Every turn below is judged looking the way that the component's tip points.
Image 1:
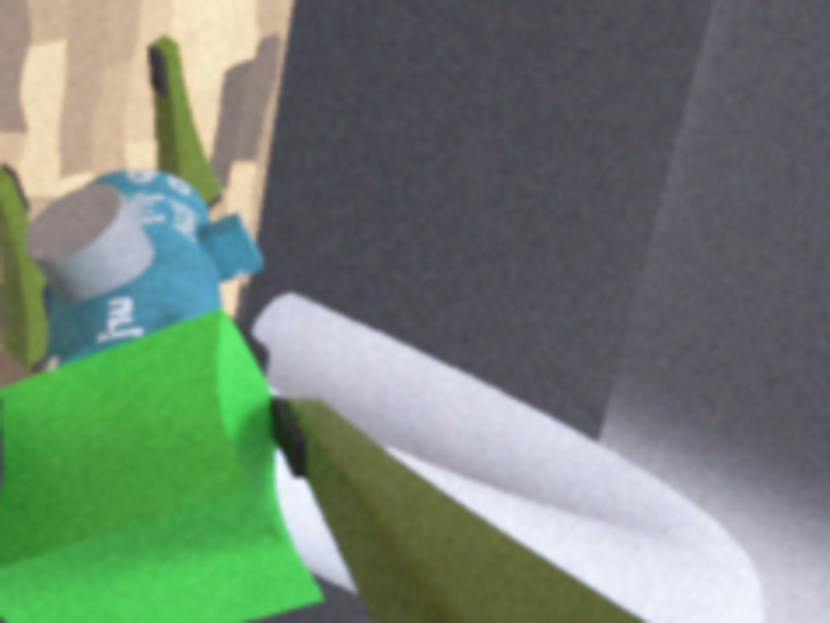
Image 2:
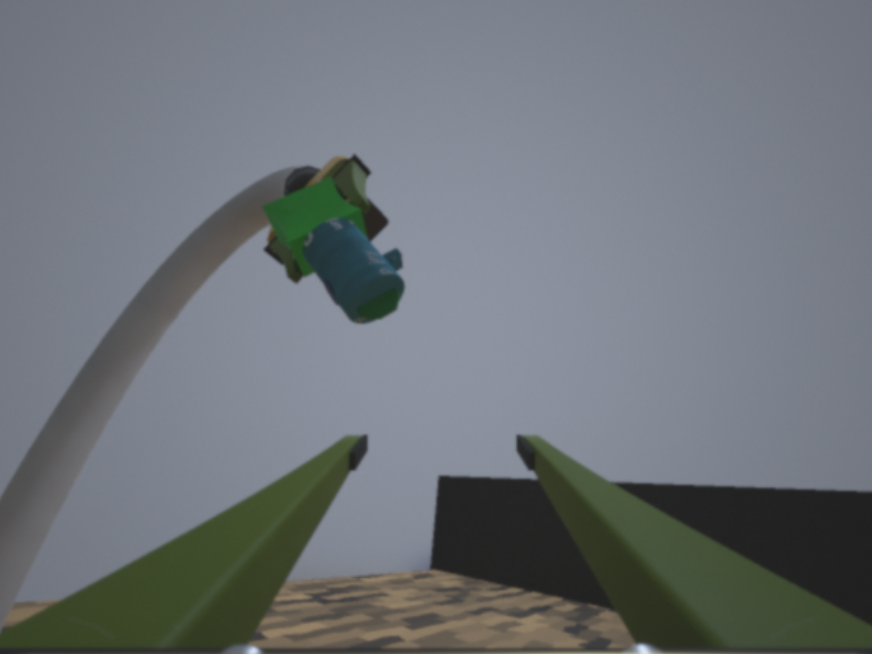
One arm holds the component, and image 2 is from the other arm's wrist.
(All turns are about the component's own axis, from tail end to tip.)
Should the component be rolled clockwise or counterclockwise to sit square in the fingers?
Clockwise
